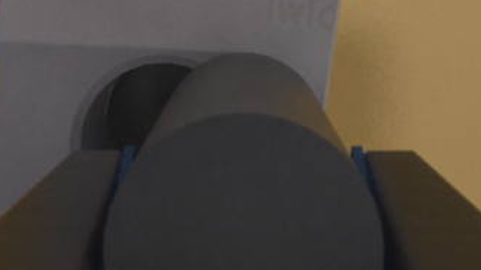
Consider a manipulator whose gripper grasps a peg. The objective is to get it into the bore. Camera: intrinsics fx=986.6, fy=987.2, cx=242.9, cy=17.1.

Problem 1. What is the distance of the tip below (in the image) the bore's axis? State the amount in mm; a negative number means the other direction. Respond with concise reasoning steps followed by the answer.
Tip at [243, 133], bore at [162, 147]
Gap along the axis ≈ 0.2 mm
Pushed straight in, it lands at [243, 133]
Its miss has a component of 13.6 px toward the top of the picture
Scale that way ≈ 8.31 px/mm
Offset = 13.6 / 8.31 = 1.6 mm
So: -1.6

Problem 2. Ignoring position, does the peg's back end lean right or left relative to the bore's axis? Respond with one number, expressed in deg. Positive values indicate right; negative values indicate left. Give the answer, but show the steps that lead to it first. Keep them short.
Tip at [243, 133]
30 mm back along its center line: [243, 189]
If it were straight, that would be at [243, 189]
The difference has a component of 0.0 px right
At about 11.24 px/mm, that's 0.0 / 11.24 = 0.0 mm
Its back end leans asin(0.0 / 30) = 0° that way
So: 0

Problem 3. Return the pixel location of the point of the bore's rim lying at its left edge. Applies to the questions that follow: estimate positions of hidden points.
[78, 147]

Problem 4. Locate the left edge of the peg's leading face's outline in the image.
[162, 133]

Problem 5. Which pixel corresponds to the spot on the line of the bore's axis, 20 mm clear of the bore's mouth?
[145, 183]

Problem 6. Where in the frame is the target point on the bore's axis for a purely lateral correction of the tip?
[162, 147]
